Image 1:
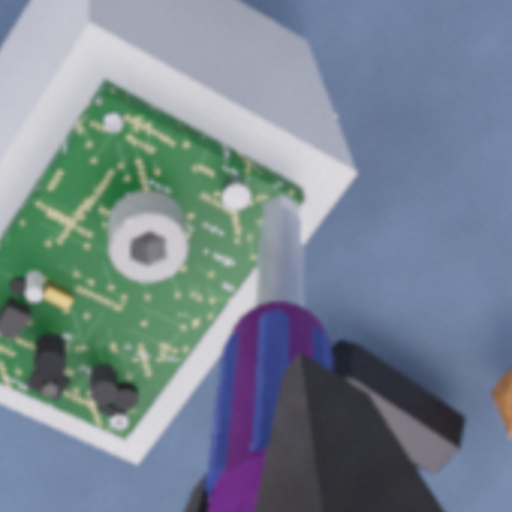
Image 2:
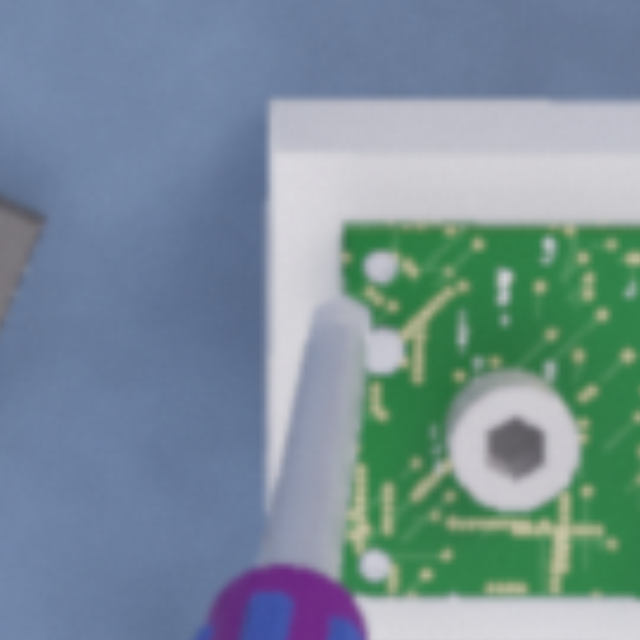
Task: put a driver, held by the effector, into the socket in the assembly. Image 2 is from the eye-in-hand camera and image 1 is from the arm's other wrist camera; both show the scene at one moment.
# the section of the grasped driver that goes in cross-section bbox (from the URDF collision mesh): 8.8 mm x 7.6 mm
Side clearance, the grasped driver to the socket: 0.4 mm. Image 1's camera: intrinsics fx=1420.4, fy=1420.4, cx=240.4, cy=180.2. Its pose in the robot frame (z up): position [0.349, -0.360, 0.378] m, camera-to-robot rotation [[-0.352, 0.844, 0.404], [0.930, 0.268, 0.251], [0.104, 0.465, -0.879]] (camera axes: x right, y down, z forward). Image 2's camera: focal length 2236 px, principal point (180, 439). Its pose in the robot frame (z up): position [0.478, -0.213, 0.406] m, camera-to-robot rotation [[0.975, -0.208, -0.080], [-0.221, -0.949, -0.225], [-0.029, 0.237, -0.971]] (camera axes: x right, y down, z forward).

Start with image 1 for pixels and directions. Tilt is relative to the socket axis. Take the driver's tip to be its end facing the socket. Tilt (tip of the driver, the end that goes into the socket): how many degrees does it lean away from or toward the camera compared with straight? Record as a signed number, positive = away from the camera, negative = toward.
14°

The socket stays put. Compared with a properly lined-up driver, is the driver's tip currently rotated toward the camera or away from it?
The tip is rotated 14° away from the camera.

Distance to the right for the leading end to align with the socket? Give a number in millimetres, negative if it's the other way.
-30

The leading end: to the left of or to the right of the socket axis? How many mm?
Right, 30 mm

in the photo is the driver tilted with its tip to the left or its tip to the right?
right

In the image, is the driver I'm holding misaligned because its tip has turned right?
Yes

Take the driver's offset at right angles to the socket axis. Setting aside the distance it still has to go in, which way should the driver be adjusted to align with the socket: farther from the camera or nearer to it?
Farther

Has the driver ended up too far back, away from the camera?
No
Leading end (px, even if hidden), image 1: (281, 213)
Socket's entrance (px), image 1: (148, 249)
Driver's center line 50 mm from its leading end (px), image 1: (279, 289)
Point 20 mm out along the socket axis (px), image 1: (153, 297)
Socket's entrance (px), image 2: (515, 449)
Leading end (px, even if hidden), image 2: (341, 322)
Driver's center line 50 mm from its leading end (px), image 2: (310, 500)
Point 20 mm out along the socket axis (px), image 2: (533, 486)
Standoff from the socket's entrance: 5 mm
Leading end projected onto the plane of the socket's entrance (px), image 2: (339, 315)
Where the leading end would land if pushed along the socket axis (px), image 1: (278, 202)

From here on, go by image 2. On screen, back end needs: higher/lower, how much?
Higher, 13°
